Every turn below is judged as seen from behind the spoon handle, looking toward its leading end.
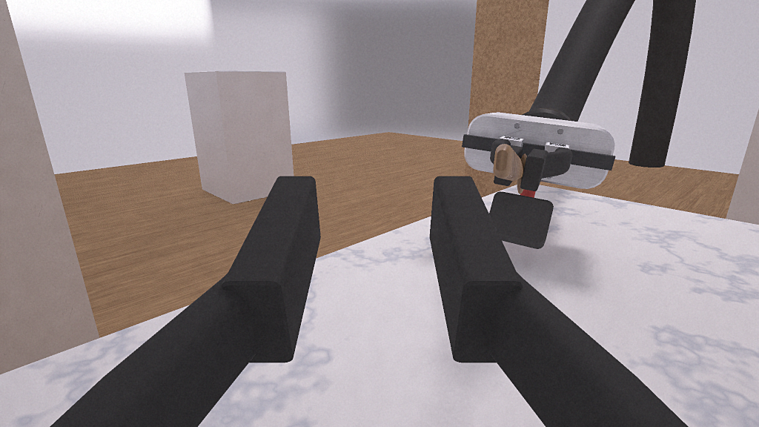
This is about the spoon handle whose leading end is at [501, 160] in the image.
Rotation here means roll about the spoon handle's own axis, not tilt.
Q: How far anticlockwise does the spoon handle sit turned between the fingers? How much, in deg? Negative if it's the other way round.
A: -6
